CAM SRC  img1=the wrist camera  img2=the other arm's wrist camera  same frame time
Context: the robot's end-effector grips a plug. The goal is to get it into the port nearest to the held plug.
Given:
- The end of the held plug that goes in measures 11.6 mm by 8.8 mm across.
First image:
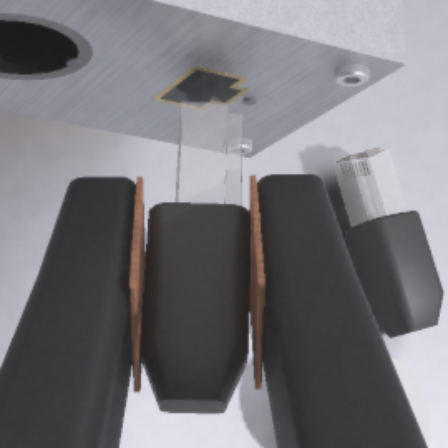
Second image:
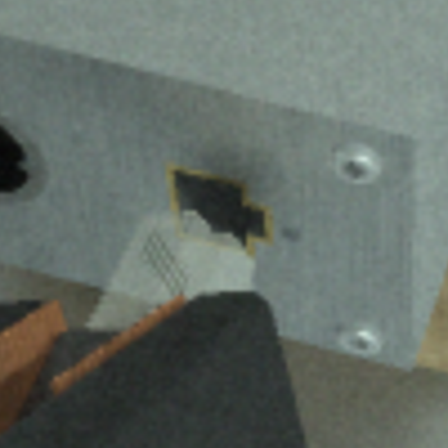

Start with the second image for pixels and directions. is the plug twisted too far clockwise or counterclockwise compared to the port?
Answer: counterclockwise
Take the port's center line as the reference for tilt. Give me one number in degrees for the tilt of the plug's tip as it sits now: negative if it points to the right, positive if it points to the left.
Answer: -3°
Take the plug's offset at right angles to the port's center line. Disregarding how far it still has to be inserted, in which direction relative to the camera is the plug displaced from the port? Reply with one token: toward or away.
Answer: toward
